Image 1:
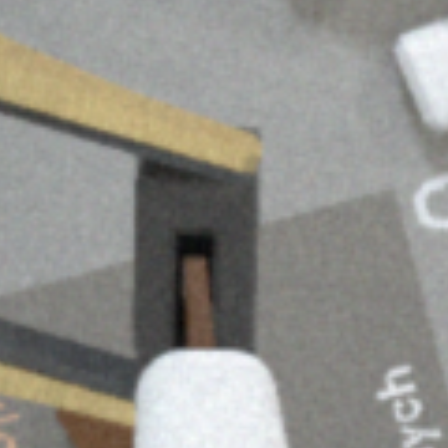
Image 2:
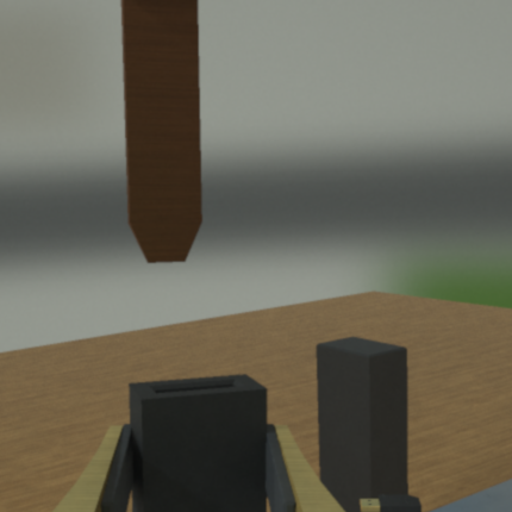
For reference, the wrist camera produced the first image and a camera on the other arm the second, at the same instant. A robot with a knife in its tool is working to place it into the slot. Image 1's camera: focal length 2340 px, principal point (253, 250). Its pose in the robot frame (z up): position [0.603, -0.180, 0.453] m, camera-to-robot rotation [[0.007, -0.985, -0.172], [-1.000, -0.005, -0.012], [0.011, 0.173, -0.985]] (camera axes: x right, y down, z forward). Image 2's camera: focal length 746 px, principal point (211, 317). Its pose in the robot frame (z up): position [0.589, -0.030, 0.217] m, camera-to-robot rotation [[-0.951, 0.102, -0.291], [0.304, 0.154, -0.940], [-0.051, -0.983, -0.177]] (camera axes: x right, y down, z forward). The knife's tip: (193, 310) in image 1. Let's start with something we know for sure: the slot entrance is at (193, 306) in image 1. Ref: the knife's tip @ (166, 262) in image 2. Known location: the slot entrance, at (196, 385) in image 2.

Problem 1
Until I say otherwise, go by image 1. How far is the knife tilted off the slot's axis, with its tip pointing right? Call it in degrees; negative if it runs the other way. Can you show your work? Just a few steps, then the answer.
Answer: Tip at (193, 310)
30 mm back along its center line: (200, 385)
If it were straight, that would be at (190, 385)
The difference has a component of 9.9 px right
At about 10.31 px/mm, that's 9.9 / 10.31 = 1.0 mm
Its back end leans asin(1.0 / 30) = 2° that way, so its tip points left
Answer: -2

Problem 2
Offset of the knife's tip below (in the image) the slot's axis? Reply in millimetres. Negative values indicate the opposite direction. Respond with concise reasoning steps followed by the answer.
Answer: Tip at (193, 310), slot at (193, 306)
Gap along the axis ≈ 26.3 mm
Pushed straight in, it lands at (196, 257)
Its miss has a component of 48.7 px toward the top of the picture
Scale that way ≈ 8.06 px/mm
Offset = 48.7 / 8.06 = 6.0 mm
Answer: -6.0
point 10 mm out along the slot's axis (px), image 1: (192, 326)
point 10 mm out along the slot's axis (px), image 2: (196, 339)
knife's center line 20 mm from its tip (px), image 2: (163, 162)
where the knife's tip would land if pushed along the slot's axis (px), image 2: (168, 387)
